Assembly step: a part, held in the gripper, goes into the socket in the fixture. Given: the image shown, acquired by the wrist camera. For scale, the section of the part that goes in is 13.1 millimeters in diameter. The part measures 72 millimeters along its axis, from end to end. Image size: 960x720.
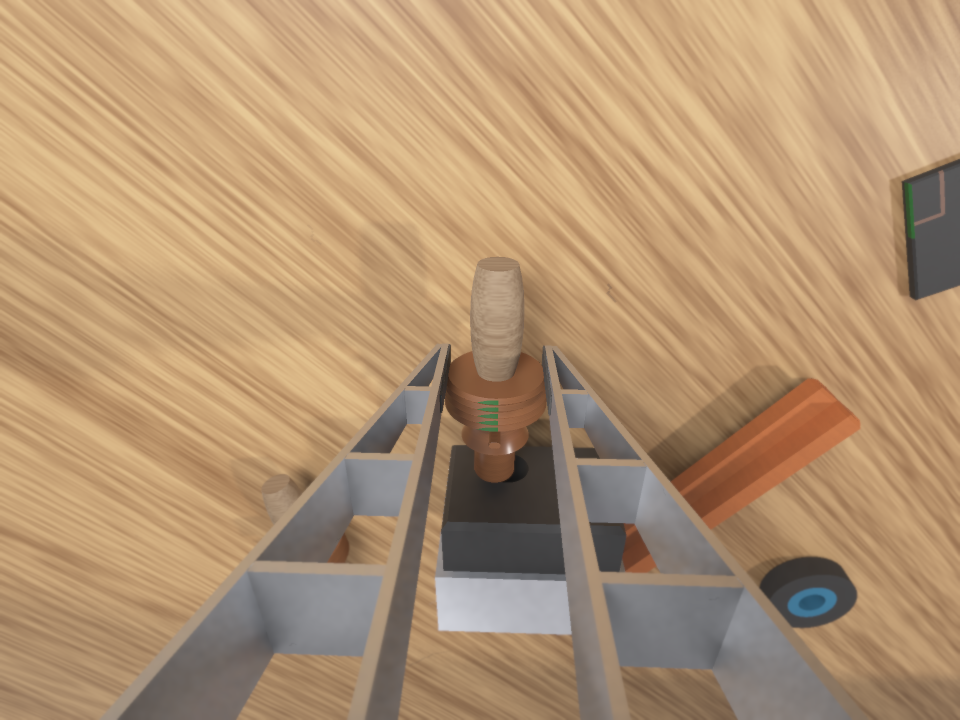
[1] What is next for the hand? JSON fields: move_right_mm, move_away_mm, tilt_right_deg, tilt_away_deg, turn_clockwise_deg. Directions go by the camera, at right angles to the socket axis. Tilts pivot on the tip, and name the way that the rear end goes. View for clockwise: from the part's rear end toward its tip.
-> {"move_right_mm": 4.3, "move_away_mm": 4.6, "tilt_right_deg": 0, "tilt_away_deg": 0, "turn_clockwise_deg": 0}
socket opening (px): (506, 467)
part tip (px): (494, 469)
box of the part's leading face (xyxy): [475, 457, 512, 482]
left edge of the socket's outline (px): (485, 466)
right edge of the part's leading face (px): (512, 470)
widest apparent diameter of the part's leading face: 37 px
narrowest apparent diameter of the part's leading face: 25 px
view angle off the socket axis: 48°
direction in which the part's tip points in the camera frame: [0.00, 0.86, 0.51]
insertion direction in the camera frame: [0.00, 0.86, 0.51]
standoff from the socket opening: 3.2 mm
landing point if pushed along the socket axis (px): (494, 476)
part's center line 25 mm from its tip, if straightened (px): (495, 408)
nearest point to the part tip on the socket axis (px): (507, 460)
